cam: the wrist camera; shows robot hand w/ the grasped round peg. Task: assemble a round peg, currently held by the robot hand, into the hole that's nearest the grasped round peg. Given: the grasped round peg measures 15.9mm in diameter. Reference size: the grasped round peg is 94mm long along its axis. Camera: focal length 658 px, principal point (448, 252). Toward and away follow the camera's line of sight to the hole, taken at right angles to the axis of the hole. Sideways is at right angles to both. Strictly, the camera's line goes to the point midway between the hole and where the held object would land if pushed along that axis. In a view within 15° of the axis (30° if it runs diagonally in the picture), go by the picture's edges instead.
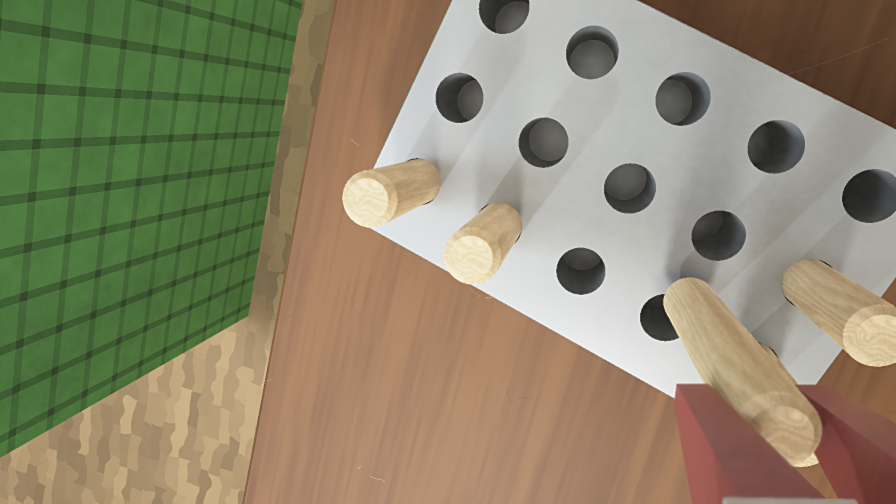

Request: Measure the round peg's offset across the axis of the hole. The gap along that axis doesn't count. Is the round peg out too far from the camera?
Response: No

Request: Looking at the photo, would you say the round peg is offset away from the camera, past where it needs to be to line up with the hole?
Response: No

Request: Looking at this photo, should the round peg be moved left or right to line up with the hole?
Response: It should be moved left.

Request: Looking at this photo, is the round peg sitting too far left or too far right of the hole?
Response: It's sitting too far right.

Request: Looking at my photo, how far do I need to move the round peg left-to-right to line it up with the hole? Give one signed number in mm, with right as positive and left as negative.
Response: -9.0 mm

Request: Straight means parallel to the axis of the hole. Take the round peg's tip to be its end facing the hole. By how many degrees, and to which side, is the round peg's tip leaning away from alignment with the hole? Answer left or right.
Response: 2 degrees, left

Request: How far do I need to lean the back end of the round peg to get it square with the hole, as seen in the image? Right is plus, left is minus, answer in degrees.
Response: -2°
